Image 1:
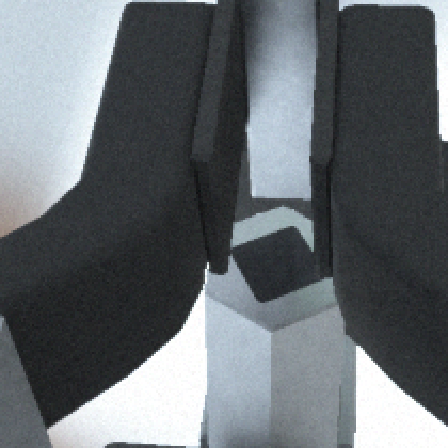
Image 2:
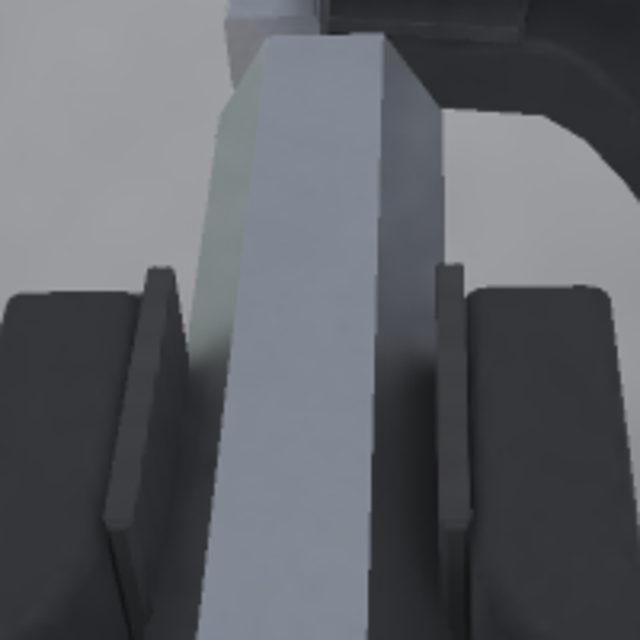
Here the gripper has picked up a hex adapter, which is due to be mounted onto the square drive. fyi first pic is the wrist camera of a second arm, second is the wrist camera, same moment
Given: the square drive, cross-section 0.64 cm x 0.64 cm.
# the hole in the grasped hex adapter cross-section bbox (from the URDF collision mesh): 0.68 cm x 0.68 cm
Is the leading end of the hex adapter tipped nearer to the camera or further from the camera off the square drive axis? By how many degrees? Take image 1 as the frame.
0°

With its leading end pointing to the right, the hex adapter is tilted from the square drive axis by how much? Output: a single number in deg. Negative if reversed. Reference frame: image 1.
3

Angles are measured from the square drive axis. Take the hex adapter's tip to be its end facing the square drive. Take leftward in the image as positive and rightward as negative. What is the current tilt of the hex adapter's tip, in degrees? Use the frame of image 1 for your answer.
-3°

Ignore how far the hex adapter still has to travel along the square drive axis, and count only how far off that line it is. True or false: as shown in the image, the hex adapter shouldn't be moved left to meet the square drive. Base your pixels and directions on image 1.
True

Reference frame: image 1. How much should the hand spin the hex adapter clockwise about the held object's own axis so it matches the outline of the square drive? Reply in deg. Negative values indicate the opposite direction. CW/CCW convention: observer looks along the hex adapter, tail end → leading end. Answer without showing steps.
-30

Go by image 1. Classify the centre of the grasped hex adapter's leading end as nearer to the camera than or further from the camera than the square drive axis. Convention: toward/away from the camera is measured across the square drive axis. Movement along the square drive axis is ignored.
Nearer

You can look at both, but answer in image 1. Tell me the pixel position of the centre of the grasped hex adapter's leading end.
[277, 263]

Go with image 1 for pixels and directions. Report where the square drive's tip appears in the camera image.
[290, 171]

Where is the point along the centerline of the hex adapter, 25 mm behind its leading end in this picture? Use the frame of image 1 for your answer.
[274, 434]

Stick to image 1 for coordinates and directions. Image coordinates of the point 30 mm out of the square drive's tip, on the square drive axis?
[299, 384]

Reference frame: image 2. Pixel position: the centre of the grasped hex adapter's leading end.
[330, 110]

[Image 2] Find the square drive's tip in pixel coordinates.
[274, 54]

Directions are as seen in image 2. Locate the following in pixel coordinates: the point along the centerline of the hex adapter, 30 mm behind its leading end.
[306, 484]

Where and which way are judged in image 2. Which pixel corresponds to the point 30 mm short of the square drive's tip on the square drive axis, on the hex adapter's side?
[236, 405]

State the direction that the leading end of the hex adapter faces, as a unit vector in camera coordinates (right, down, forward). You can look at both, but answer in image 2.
[0.06, -0.63, 0.77]

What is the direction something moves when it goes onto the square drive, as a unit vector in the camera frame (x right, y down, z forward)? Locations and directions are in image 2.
[0.06, -0.67, 0.74]

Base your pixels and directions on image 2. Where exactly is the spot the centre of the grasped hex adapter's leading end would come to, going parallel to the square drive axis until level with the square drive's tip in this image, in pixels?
[335, 41]

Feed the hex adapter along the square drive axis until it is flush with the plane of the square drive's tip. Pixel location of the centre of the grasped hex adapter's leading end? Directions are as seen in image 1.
[274, 206]

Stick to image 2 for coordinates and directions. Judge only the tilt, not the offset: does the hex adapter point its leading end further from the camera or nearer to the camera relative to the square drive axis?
Further

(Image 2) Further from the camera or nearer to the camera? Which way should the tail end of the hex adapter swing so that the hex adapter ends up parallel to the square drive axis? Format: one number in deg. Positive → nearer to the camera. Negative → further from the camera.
-3
